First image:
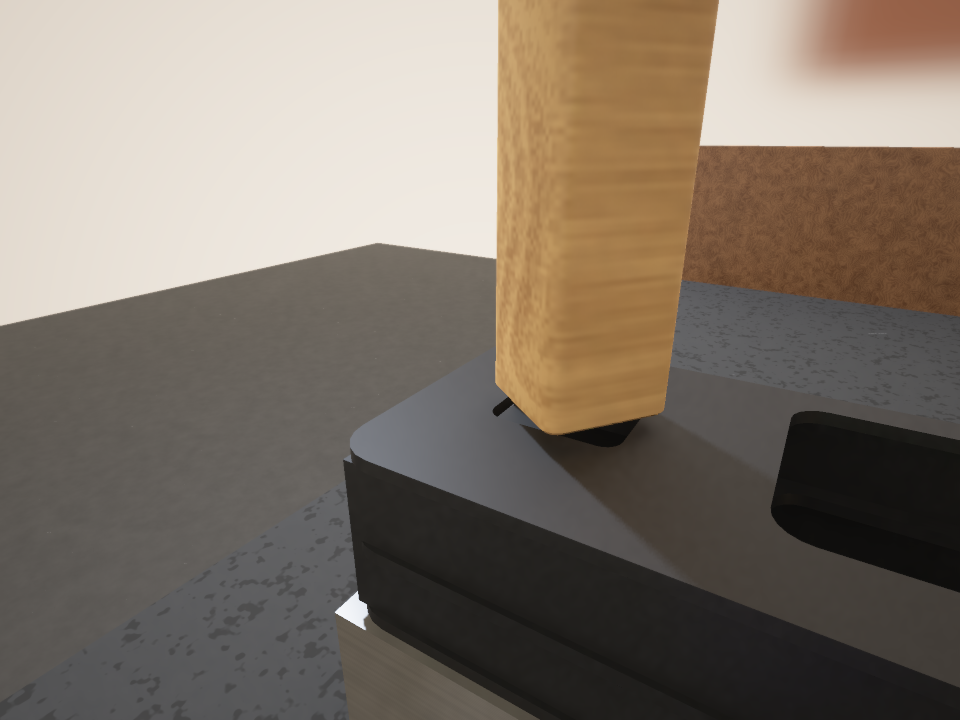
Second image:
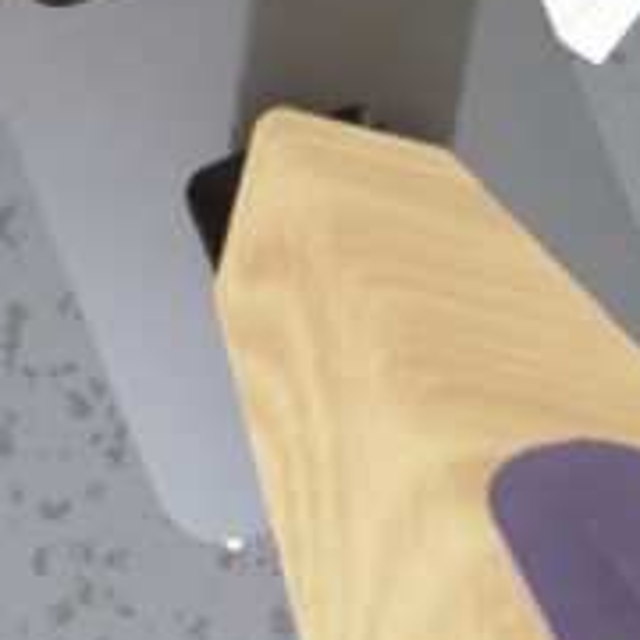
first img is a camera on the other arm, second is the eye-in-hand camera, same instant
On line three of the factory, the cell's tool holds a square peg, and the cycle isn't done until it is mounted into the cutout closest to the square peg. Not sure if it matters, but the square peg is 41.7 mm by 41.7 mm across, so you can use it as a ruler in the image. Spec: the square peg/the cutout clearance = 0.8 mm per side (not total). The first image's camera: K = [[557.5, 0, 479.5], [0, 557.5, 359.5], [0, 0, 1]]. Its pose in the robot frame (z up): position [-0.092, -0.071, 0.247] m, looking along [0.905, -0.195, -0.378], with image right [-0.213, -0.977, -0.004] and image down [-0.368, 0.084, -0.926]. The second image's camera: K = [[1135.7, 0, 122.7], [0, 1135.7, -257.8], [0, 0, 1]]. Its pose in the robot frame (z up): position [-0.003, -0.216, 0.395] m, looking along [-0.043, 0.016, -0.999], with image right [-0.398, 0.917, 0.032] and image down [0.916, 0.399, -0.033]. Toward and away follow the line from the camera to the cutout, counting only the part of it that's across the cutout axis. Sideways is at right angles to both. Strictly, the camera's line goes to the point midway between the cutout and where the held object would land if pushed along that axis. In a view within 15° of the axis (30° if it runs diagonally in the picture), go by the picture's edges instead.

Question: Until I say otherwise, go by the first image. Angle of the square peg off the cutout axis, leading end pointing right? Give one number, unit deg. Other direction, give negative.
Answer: 0
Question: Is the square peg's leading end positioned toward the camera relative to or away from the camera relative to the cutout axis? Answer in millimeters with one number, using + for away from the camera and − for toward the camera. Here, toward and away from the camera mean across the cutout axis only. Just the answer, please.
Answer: -4.6
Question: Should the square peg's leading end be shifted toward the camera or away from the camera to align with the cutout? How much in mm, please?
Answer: Away, 4.6 mm
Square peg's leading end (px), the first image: (575, 397)
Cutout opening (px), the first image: (575, 404)
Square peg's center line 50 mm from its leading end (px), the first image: (585, 240)
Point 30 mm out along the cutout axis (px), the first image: (580, 317)
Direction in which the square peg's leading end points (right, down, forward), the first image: [0.00, 0.93, 0.38]
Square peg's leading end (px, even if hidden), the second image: (336, 229)
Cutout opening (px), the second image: (314, 236)
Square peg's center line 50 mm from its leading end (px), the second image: (407, 356)
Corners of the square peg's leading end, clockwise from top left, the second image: (265, 107), (455, 156), (406, 351), (215, 302)
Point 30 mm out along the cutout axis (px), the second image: (348, 304)
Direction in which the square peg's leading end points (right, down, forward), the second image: [-0.03, 0.03, 1.00]
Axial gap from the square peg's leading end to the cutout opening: 4.7 mm
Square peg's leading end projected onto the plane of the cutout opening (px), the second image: (331, 220)
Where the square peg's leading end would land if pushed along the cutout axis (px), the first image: (574, 410)
